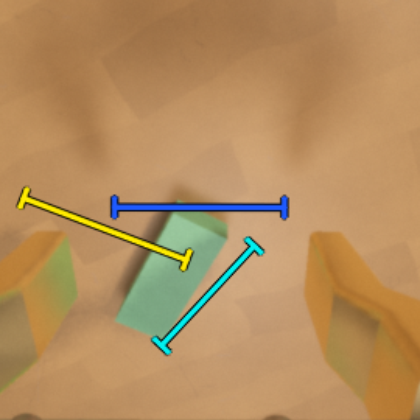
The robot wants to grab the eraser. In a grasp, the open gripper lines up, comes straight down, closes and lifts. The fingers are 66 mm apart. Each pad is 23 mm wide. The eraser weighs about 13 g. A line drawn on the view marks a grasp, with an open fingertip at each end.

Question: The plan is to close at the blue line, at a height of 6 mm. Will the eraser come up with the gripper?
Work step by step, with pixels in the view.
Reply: Open fingertips: [114, 207] and [284, 207]
Way in: clear.
The fingers overlap it by 7 mm from their tips.
They only catch its edge, so the first finger pushes it aside.
Answer: No.
